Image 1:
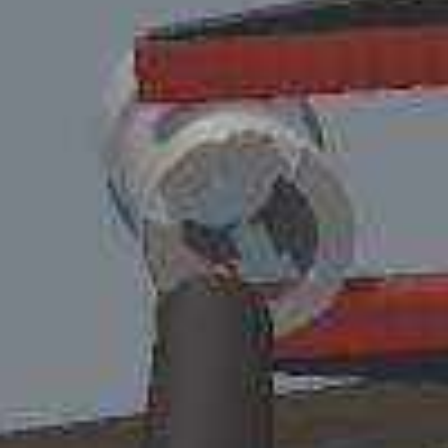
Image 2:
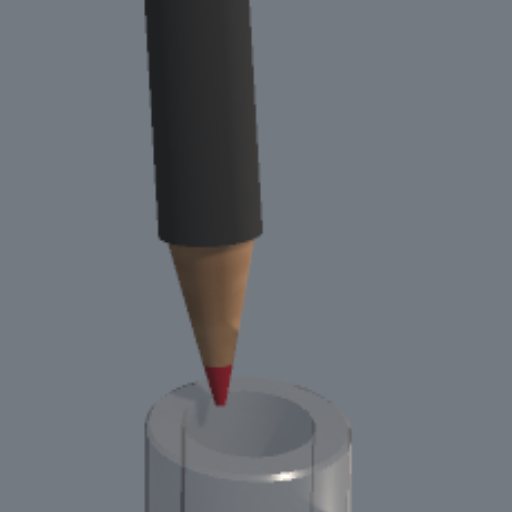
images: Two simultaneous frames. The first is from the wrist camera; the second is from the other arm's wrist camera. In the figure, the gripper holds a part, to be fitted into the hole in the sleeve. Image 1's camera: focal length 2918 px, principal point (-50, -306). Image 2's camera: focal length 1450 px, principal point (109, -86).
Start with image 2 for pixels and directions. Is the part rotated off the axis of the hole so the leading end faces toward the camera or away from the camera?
toward

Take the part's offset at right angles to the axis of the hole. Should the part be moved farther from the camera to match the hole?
No

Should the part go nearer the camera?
Yes

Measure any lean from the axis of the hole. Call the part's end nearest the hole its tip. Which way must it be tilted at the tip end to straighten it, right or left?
left

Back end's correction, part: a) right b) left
a
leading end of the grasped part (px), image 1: (217, 266)
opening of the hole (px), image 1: (249, 237)
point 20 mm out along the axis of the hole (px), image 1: (275, 294)
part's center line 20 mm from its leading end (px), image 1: (213, 342)
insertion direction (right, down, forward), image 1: [-0.01, -0.05, 1.00]
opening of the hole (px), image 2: (248, 422)
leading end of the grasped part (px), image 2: (220, 404)
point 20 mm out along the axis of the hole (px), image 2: (251, 218)
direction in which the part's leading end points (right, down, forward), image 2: [0.06, 1.00, 0.03]
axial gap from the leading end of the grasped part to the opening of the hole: 0.2 mm
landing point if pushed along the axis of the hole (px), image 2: (220, 406)
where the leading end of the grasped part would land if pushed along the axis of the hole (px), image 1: (217, 265)

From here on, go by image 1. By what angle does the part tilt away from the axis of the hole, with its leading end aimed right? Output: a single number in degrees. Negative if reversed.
6

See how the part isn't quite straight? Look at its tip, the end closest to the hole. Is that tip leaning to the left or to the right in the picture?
Right

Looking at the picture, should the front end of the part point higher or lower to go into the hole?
lower

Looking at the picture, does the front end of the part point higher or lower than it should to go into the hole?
higher
